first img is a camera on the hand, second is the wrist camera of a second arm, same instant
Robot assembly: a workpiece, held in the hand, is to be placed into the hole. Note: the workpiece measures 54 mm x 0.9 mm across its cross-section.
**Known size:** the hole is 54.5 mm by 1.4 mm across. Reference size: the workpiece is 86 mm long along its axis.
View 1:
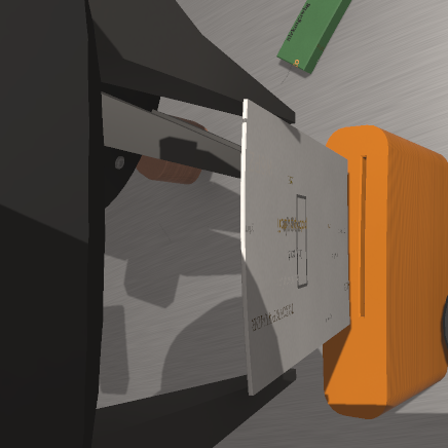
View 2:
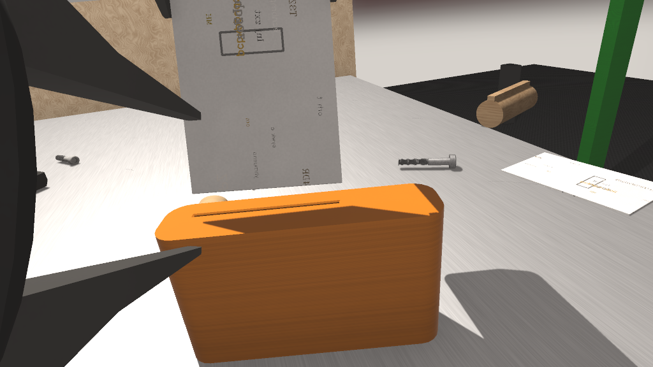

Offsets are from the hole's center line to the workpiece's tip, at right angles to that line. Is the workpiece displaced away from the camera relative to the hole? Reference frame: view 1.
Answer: Yes

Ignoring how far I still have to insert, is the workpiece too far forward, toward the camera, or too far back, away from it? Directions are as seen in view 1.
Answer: It's too far back.

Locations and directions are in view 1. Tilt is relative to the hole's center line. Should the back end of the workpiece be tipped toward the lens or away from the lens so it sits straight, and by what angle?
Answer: Away from the lens, 18°

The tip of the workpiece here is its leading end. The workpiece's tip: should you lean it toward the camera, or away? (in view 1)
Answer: toward

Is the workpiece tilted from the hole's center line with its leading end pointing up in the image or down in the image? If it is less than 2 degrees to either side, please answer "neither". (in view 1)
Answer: neither

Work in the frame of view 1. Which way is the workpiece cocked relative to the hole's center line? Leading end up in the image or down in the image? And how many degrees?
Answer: Up, 1 degree

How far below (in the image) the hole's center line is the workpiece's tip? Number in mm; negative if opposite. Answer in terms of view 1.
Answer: 2.0

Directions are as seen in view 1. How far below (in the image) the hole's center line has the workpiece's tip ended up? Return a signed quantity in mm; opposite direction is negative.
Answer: 2.0
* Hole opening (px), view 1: (361, 236)
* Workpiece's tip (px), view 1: (346, 242)
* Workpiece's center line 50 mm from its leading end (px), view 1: (301, 244)
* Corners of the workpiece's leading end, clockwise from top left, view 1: (345, 163), (347, 163), (349, 319), (347, 319)
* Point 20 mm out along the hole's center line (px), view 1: (330, 235)
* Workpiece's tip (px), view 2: (267, 188)
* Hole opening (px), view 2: (266, 208)
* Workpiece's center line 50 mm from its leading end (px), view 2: (254, 45)
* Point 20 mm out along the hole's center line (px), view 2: (257, 158)
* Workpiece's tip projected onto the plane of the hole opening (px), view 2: (271, 209)
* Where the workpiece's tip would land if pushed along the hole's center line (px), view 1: (359, 242)

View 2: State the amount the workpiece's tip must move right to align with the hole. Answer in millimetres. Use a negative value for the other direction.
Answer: -1.8

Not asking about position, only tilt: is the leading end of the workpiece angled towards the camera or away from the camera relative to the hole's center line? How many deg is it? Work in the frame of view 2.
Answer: Towards, 18 degrees

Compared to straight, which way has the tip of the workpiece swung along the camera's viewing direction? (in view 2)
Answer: Toward the camera
